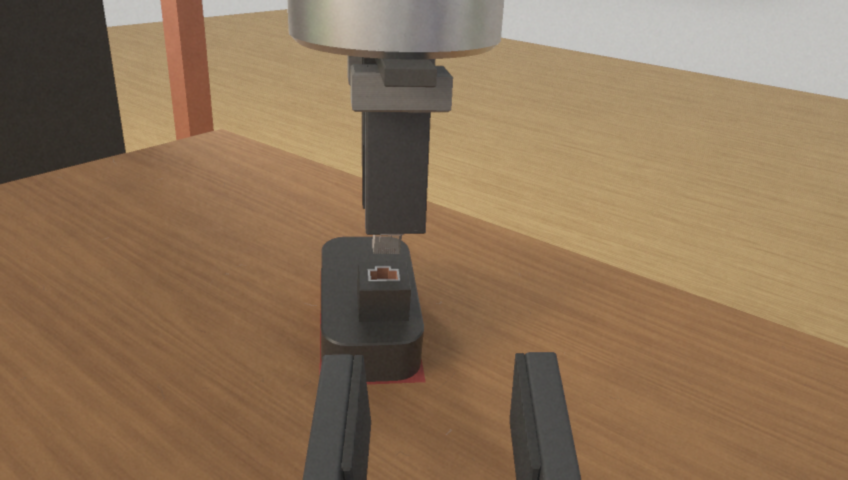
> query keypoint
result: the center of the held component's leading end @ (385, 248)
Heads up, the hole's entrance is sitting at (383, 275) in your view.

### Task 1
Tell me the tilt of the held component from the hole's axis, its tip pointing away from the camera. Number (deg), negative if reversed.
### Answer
15
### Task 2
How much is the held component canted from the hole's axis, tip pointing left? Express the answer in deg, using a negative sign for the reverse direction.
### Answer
3
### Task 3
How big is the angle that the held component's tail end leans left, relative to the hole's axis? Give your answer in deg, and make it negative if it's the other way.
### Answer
-3
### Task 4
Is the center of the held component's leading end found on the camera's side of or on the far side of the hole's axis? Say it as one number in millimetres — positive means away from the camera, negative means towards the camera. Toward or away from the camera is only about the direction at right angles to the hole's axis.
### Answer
9.3
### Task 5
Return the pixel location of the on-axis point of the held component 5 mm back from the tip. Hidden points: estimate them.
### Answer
(386, 241)
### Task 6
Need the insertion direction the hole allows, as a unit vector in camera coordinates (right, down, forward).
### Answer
[-0.07, 0.84, 0.53]
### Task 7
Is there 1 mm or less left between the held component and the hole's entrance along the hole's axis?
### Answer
No
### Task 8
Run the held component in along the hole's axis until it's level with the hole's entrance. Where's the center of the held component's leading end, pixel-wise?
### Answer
(385, 263)
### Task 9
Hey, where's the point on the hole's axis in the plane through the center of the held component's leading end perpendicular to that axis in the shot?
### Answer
(384, 260)
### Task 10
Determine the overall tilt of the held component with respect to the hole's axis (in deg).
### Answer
16°
